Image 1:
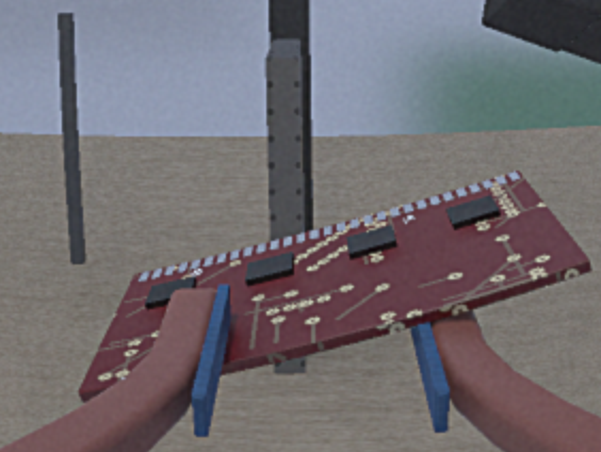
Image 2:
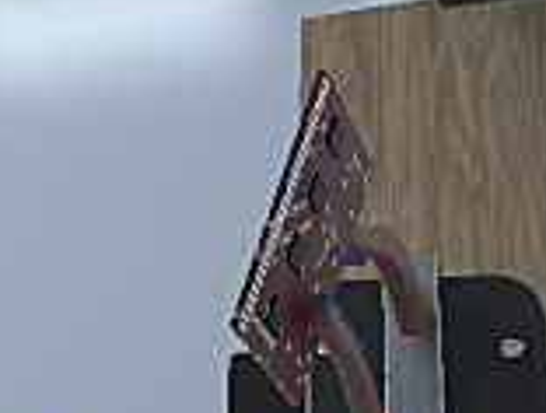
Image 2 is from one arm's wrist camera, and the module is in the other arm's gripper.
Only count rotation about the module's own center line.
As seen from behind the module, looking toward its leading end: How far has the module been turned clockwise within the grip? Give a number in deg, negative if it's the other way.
-15

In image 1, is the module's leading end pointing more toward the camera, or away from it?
away
